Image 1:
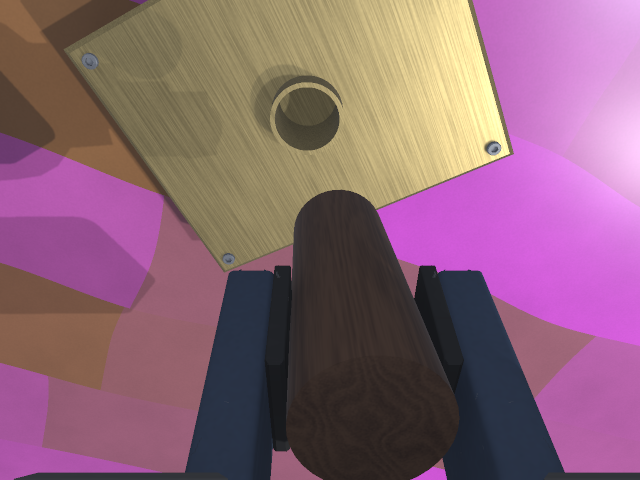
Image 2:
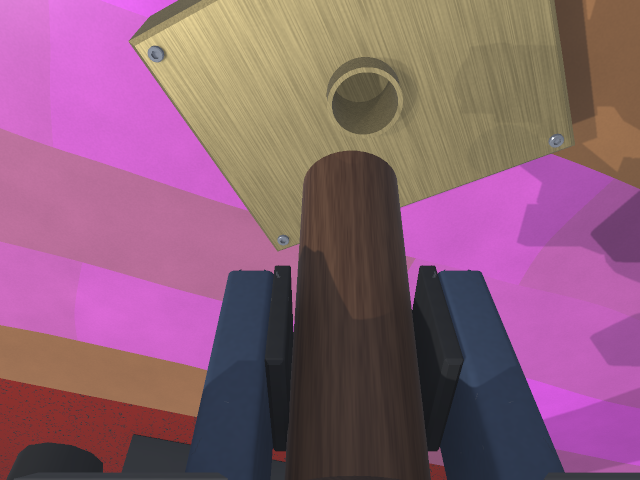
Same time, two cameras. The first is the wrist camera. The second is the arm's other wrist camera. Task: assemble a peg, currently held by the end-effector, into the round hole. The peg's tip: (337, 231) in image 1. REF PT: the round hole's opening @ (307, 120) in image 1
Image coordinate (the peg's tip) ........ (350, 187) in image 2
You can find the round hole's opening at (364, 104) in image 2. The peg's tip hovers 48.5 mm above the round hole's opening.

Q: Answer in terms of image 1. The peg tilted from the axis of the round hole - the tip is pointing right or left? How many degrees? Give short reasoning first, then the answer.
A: Tip at (337, 231)
50 mm back along its center line: (369, 409)
If it were straight, that would be at (357, 461)
The difference has a component of 11.4 px right
At about 9.13 px/mm, that's 11.4 / 9.13 = 1.2 mm
Its back end leans asin(1.2 / 50) = 1° that way, so its tip points left
=> left, 1 deg
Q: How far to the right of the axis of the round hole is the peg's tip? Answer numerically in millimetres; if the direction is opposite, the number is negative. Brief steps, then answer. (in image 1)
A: Tip at (337, 231), round hole at (307, 120)
Gap along the axis ≈ 48.5 mm
Pushed straight in, it lands at (330, 142)
Its miss has a component of 22.1 px right
Scale that way ≈ 3.58 px/mm
Offset = 22.1 / 3.58 = 6.2 mm
=> +6.2
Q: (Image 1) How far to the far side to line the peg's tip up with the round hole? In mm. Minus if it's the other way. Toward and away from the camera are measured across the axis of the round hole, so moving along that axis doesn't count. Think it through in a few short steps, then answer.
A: Image 1: tip at (337, 231), round hole at (307, 120)
Image 2: tip at (350, 187), round hole at (364, 104)
Let g be the gap along the axis, d the offset away from image 1's camera, and s the offset to the right in image 1
s ≈ 6.2 mm
In image 1 it looks 21.4 mm out along the axis: 0.32 g + 0.95 d - 0.07 s = 21.4
In image 2 it looks 14.1 mm out along the axis: 0.43 g - 0.89 d - 0.15 s = 14.1
Solving: g = 48.6 mm, d = 6.6 mm
=> -6.6
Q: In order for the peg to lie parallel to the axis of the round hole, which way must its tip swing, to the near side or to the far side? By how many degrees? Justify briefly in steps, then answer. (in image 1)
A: Tip at (337, 231)
50 mm back along its center line: (369, 409)
If it were straight, that would be at (357, 461)
The difference has a component of 46.3 px to the near side
At about 5.68 px/mm, that's 46.3 / 5.68 = 8.2 mm
Its back end leans asin(8.2 / 50) = 9° that way, so its tip points to the far side
=> near side, 9 deg
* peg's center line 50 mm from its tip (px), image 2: (356, 473)
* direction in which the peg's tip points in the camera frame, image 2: [0.03, -0.77, 0.63]
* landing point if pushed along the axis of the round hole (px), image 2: (341, 81)
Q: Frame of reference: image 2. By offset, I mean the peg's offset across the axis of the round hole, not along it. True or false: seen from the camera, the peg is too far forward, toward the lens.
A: True
